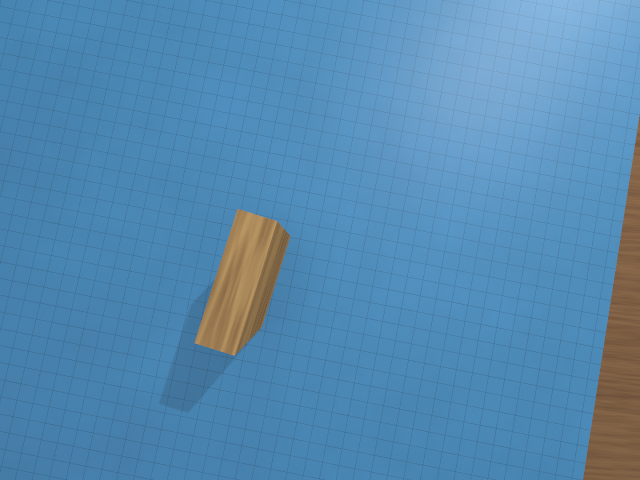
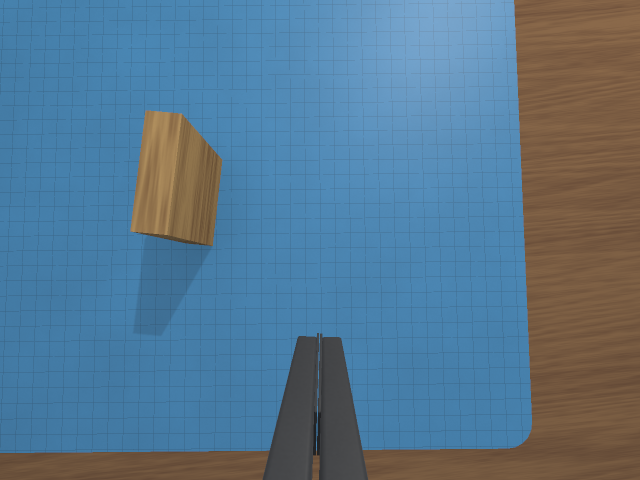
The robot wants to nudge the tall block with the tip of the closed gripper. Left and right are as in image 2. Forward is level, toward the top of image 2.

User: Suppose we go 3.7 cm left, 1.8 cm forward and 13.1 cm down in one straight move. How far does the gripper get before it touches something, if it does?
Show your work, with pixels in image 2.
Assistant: Path of the gripper's tip: (319, 353) to (254, 279)
Height above the table: 17.1 cm to 4.0 cm
Nothing is in the way.
Answer: All the way
